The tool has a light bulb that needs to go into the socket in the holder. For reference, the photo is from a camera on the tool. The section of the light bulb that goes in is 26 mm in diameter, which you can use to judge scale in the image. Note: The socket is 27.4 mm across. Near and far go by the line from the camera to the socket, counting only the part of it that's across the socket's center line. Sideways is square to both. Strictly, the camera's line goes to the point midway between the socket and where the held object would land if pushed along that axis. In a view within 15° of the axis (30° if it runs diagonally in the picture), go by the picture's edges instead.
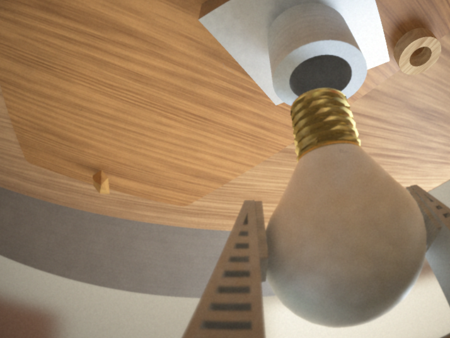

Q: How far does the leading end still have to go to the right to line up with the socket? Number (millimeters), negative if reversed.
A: 4.1
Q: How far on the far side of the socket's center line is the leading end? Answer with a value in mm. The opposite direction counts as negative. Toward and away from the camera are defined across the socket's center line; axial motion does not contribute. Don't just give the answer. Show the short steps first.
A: Leading end at [318, 106], socket at [321, 79]
Gap along the axis ≈ 7.2 mm
Pushed straight in, it lands at [315, 93]
Its miss has a component of 12.2 px further from the camera
Scale that way ≈ 1.5 px/mm
Offset = 12.2 / 1.5 = 8.1 mm
Answer: 8.1
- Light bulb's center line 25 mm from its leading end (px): [330, 158]
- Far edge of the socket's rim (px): [326, 98]
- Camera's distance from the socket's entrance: 10.9 cm
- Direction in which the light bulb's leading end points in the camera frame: [-0.02, -0.81, 0.58]
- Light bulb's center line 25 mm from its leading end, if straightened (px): [330, 158]
